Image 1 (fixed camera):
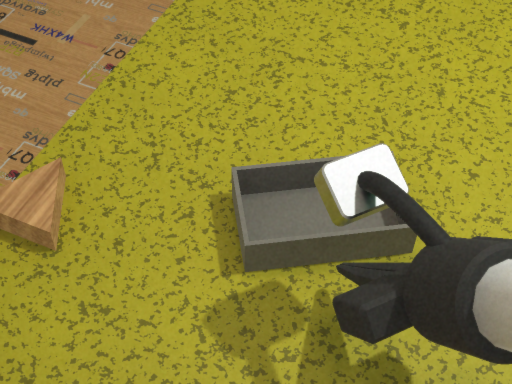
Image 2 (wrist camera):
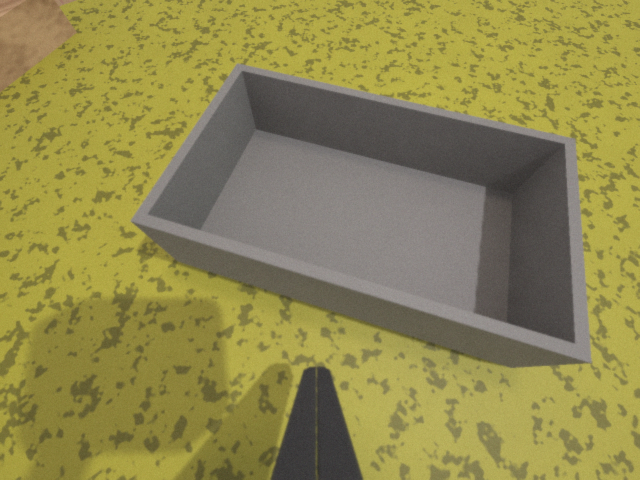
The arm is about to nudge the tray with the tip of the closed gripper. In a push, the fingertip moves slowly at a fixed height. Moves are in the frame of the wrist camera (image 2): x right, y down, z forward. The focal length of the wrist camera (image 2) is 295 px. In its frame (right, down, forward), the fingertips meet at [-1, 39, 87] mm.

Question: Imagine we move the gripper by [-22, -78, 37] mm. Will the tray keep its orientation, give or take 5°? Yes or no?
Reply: No

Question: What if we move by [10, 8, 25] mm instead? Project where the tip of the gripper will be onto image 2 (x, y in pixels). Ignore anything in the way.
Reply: [343, 364]

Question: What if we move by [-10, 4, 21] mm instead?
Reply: [288, 358]

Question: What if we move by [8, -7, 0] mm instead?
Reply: [342, 349]

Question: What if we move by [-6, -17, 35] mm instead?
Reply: [302, 292]

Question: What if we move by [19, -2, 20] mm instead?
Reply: [370, 343]

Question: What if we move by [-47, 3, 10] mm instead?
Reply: [174, 367]
